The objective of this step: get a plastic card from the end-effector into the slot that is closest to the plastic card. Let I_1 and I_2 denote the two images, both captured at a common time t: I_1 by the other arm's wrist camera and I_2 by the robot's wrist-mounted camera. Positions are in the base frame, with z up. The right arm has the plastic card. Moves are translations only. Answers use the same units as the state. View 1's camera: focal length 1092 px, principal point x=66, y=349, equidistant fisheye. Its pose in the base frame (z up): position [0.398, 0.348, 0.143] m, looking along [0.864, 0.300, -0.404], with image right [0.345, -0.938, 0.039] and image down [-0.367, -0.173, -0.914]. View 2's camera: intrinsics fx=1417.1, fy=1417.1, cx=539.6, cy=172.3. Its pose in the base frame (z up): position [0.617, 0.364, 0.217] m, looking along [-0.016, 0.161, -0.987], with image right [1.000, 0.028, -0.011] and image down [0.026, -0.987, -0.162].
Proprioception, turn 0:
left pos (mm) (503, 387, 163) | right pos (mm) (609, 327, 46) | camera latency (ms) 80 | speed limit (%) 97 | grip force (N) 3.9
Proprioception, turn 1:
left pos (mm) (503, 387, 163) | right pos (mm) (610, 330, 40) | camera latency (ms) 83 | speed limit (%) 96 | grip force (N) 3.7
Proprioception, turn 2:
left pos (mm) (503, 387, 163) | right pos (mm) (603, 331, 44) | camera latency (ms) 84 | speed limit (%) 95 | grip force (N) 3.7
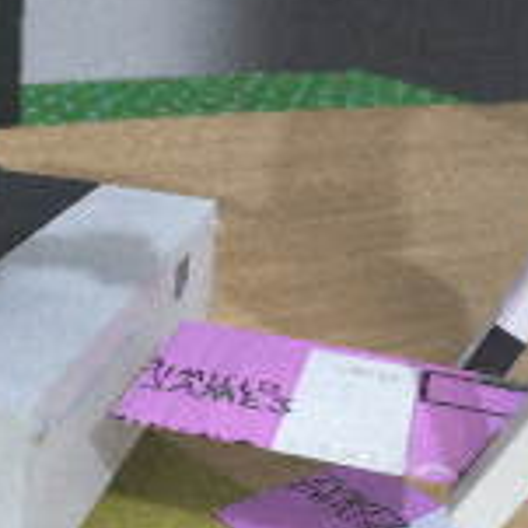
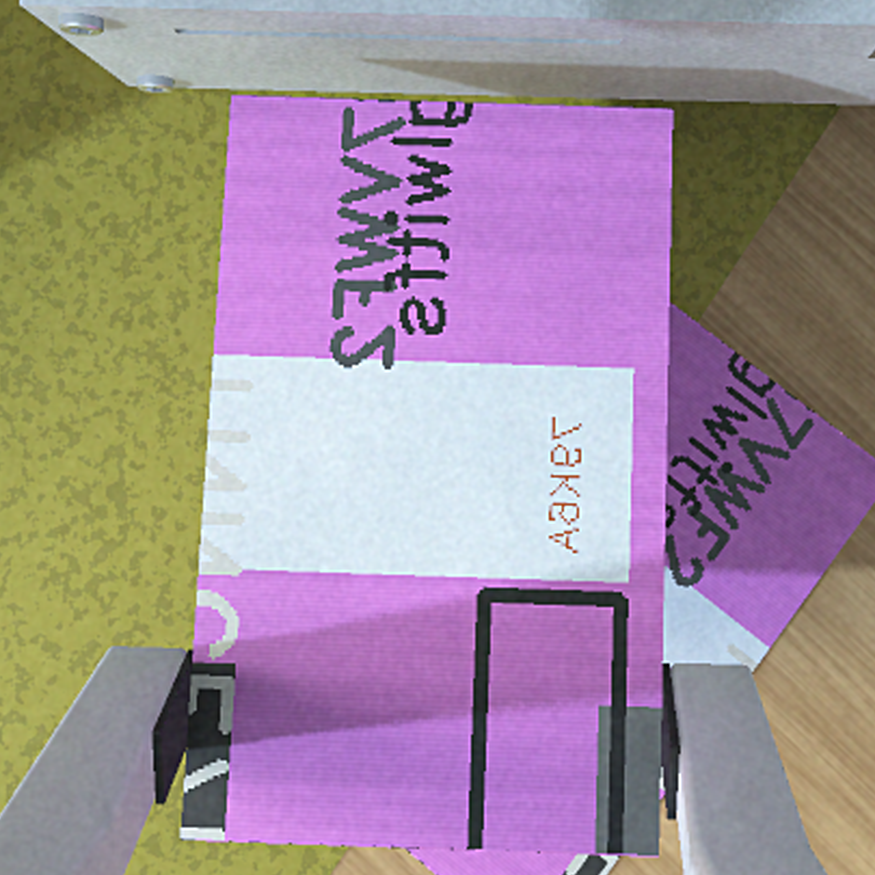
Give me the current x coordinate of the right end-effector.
603 mm

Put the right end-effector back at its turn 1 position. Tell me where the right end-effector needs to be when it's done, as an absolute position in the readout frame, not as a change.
(610, 330, 40)
